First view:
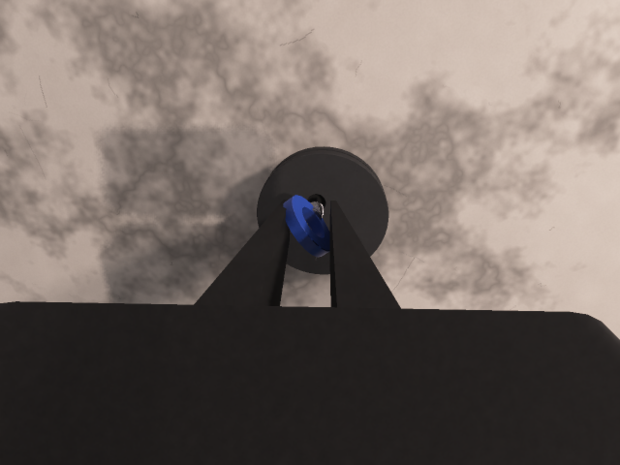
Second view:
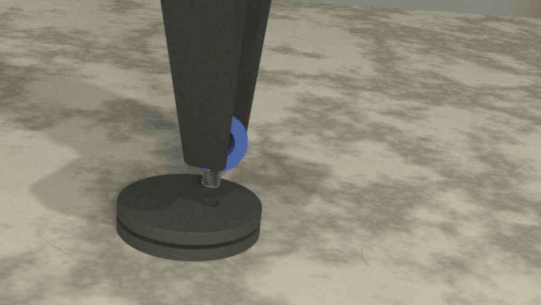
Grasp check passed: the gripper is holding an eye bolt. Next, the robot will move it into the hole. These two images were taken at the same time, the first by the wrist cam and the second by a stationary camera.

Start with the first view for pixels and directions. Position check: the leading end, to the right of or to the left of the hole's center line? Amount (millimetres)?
0 mm

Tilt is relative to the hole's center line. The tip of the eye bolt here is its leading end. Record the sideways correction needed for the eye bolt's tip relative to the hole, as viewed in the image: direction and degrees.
Left, 5°

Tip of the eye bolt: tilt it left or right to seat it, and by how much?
Left by 5°

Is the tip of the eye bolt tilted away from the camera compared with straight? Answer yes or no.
yes
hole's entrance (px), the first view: (316, 203)
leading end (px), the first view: (315, 209)
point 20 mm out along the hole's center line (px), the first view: (313, 220)
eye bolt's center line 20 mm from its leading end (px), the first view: (308, 226)
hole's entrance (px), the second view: (209, 202)
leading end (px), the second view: (210, 184)
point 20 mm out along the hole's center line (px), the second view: (212, 159)
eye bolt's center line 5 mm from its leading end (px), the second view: (212, 173)
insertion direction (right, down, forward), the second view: [-0.09, 0.93, 0.34]
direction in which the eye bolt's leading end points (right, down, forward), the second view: [-0.17, 0.94, 0.28]
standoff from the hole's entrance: 8 mm
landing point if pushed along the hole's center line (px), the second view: (209, 202)
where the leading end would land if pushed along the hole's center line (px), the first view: (316, 203)
